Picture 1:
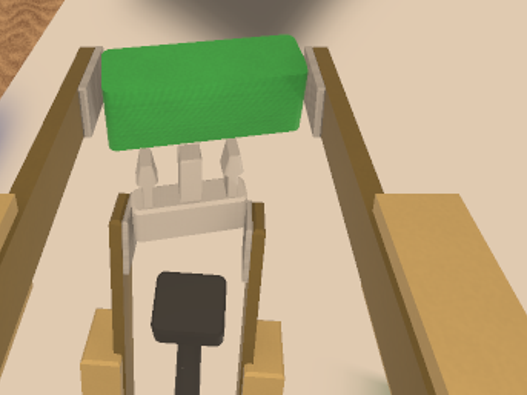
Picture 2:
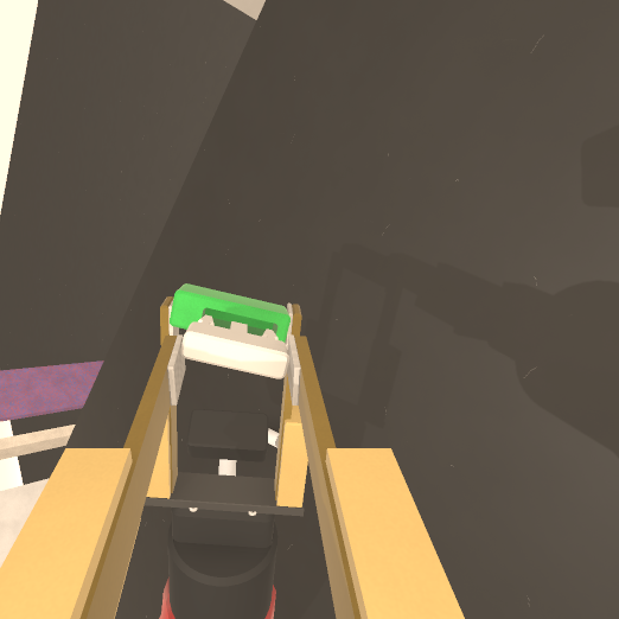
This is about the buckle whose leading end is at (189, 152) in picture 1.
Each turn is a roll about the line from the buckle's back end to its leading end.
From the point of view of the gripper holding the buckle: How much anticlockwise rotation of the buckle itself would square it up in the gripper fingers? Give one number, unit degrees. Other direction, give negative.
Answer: 13
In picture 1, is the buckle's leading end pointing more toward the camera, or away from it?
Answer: Toward
